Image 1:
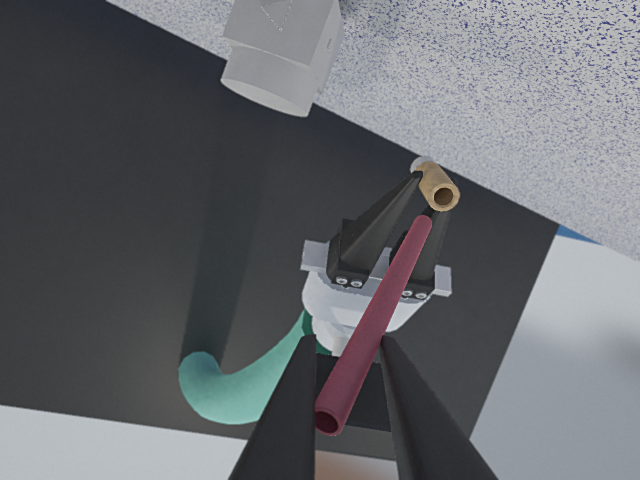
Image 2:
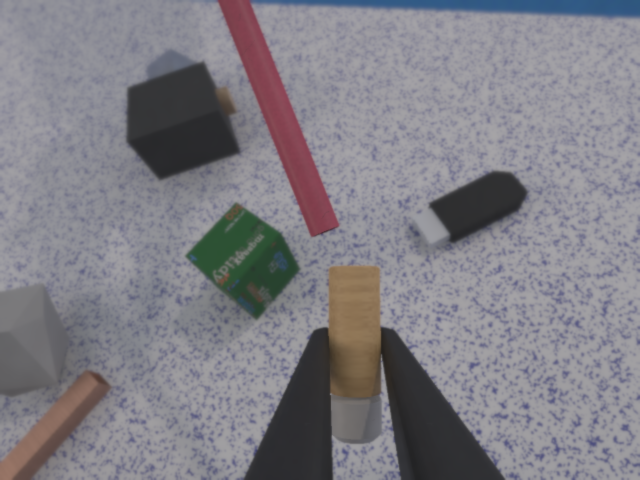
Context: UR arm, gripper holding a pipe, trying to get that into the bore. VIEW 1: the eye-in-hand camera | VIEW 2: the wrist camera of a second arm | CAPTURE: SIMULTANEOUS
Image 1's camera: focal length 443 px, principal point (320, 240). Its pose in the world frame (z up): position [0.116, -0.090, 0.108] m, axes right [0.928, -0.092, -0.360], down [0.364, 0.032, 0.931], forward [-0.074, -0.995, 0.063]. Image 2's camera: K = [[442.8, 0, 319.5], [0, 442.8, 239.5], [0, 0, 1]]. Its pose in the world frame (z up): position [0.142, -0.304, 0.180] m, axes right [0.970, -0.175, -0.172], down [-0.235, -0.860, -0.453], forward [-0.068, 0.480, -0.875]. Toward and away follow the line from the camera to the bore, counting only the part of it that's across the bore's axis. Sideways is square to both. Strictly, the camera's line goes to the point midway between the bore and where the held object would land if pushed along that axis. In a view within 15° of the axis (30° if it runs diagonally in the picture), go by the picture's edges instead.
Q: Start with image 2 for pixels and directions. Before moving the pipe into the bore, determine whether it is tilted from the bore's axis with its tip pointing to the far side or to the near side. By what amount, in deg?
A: 5° to the far side

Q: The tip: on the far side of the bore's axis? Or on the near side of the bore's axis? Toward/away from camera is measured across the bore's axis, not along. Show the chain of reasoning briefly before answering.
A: Image 2: tip at (325, 231), bore at (354, 266)
Image 1: tip at (423, 223), bore at (443, 197)
Let g be the gap along the axis, d the offset away from image 2's camera, and s the offset to the right in image 2
s ≈ -6.3 mm
In image 2 it looks 7.5 mm out along the axis: 1.0 g - 0.05 d = 7.5
In image 1 it looks -11.5 mm across the axis (right is positive): 0.8 d + 0.6 s = -11.5
Solving: g = 7.0 mm, d = -9.6 mm
Answer: near side

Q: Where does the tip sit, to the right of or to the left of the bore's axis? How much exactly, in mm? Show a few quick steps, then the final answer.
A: Tip at (325, 231), bore at (354, 266)
Gap along the axis ≈ 7.0 mm
Pushed straight in, it lands at (325, 264)
Its miss has a component of 28.4 px left
Scale that way ≈ 4.52 px/mm
Offset = 28.4 / 4.52 = 6.3 mm
Answer: 6.3 mm left

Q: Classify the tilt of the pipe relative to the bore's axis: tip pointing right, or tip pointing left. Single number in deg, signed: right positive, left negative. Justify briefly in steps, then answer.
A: Tip at (325, 231)
50 mm back along its center line: (240, 18)
If it were straight, that would be at (325, 11)
The difference has a component of 82.1 px left
At about 4.49 px/mm, that's 82.1 / 4.49 = 18.3 mm
Its back end leans asin(18.3 / 50) = 21° that way, so its tip points right
Answer: 21
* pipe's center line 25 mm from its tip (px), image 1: (409, 251)
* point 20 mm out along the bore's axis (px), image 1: (458, 218)
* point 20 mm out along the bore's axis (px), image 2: (353, 182)
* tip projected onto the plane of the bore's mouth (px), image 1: (419, 216)
